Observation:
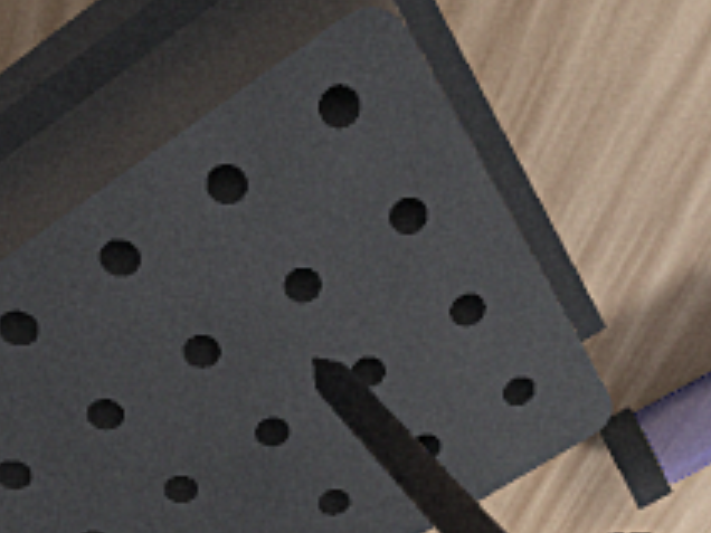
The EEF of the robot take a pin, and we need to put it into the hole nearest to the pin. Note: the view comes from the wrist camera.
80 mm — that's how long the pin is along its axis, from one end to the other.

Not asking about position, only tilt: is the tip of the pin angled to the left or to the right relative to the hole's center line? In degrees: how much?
Left, 12 degrees

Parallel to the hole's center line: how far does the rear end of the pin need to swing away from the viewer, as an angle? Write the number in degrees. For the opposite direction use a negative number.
9
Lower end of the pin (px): (315, 360)
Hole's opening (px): (302, 285)
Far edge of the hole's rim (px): (307, 302)
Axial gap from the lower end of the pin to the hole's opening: 19.1 mm
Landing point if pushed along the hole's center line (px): (296, 290)
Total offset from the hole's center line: 1.2 mm
